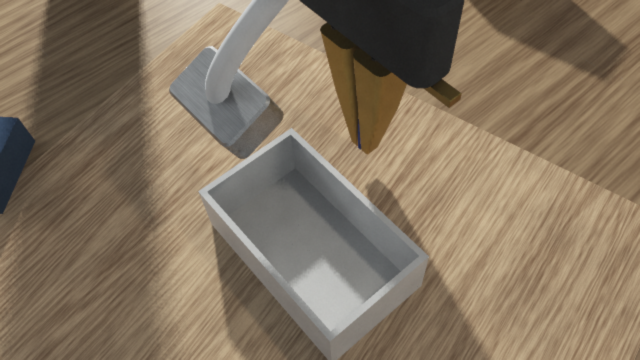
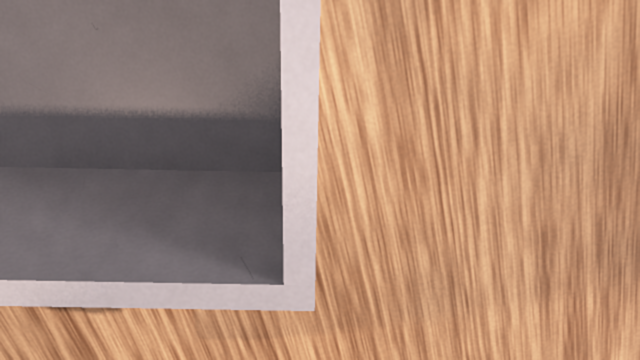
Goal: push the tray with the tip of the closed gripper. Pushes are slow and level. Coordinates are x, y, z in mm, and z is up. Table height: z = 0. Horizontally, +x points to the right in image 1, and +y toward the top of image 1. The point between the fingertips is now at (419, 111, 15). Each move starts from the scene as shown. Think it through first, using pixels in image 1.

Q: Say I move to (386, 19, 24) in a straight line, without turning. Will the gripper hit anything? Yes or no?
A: Path of the gripper's tip: (364, 144) to (318, 254)
Height above the table: 15 mm to 24 mm
After 40 mm, a finger hits the tray at (326, 161).
Answer: Yes

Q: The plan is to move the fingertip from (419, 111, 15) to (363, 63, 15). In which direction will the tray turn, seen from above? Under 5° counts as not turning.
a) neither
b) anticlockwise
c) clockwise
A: Center of mass: (310, 242)
Path: (364, 144) to (285, 202)
Looking along the push, its line passes 36 mm right of the center of mass.
Pushing on the right turns it counterclockwise.
Answer: b

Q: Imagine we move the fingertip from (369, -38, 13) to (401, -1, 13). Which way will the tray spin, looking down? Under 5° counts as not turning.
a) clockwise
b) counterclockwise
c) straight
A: Center of mass: (310, 242)
Path: (289, 350) to (343, 292)
Looking along the push, its line passes 37 mm right of the center of mass.
Pushing on the right turns it counterclockwise.
Answer: b
